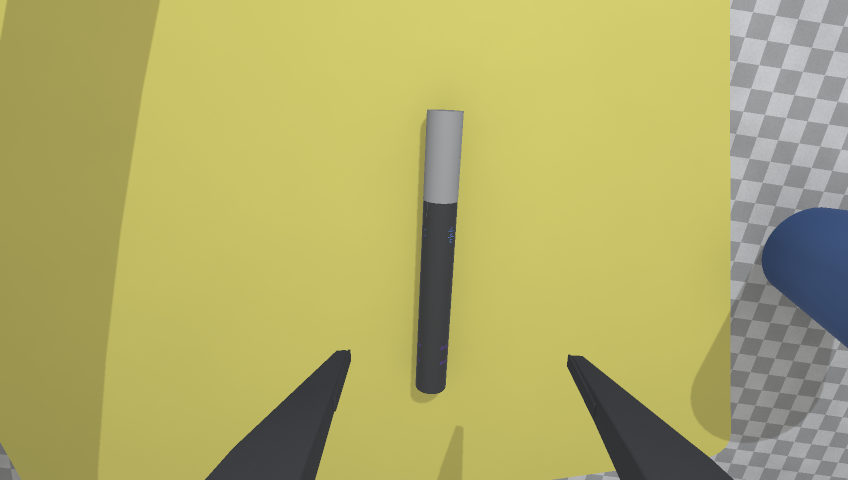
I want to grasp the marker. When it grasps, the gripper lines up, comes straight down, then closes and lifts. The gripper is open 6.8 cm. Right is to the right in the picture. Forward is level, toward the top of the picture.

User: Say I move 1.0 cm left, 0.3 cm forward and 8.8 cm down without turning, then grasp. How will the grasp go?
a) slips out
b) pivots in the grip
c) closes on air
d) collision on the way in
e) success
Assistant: e

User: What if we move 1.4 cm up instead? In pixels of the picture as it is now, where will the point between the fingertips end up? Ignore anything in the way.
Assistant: (461, 383)

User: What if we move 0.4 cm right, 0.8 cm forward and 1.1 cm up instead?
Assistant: (475, 354)

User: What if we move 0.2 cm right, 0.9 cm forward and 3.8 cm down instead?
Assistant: (458, 284)

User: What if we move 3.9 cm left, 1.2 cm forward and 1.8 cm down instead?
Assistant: (343, 296)

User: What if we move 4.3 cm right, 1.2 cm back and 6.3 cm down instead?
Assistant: (547, 305)

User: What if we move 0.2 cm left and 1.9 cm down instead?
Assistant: (451, 329)

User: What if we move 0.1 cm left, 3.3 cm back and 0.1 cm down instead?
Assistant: (452, 441)

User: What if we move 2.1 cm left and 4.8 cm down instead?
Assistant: (400, 294)
